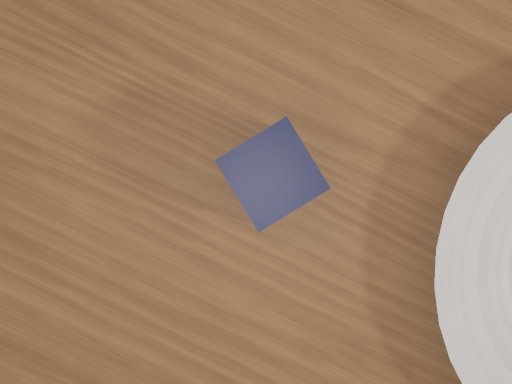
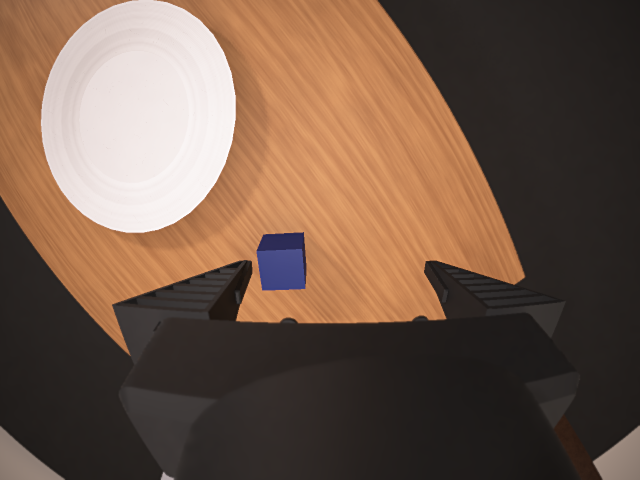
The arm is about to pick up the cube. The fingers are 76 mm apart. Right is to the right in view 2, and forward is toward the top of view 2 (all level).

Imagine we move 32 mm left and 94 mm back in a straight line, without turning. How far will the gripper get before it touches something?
All the way
